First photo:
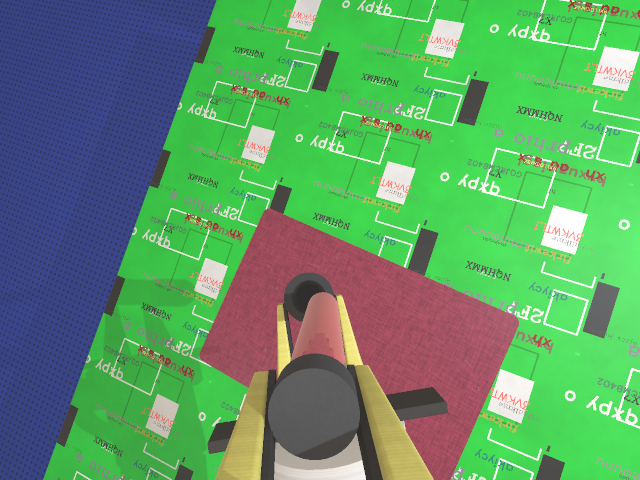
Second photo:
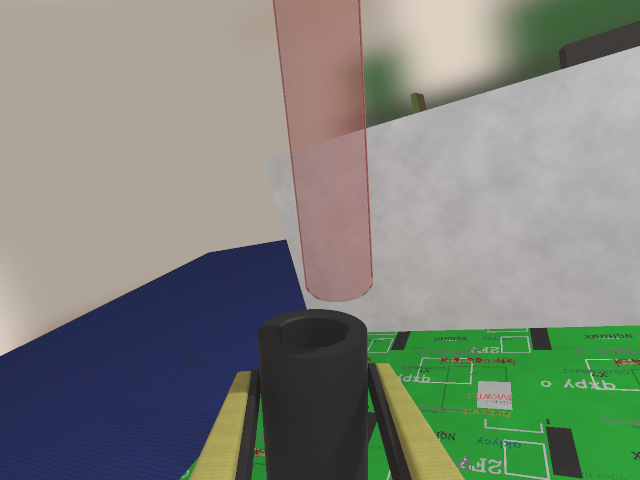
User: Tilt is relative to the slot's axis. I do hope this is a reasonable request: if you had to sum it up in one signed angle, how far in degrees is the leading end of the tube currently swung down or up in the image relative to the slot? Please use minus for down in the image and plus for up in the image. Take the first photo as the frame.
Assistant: +9°

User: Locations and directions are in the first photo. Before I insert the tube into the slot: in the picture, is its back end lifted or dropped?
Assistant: Dropped

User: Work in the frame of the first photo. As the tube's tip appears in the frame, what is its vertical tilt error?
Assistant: Tip tilted up

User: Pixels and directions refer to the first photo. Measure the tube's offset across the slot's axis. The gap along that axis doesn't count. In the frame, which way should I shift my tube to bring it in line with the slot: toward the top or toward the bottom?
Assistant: top

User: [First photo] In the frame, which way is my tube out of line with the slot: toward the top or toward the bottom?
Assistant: bottom

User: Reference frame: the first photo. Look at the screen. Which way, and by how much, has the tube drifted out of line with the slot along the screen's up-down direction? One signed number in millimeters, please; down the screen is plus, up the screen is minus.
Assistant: +4 mm

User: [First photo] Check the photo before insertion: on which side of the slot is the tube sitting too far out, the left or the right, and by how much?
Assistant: The right, 7 mm

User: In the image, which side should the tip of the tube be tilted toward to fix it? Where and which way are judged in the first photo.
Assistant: Left

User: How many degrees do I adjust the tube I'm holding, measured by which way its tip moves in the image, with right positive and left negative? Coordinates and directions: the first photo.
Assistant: -3°

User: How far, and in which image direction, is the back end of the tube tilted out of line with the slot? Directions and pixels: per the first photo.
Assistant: 3° to the left
